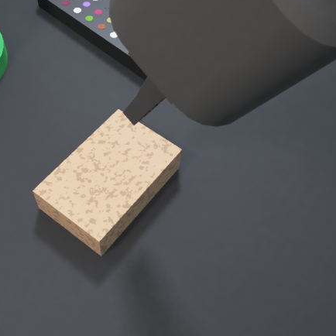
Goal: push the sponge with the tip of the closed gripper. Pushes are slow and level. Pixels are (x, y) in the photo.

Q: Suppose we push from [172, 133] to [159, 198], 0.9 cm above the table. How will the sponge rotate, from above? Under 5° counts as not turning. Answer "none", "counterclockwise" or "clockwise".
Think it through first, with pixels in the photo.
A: In the photo, it goes mostly down.
The center of mass is at [110, 178].
The push's line passes right of the center of mass.
Pushing down, right of the center of mass, turns it clockwise.
Answer: clockwise
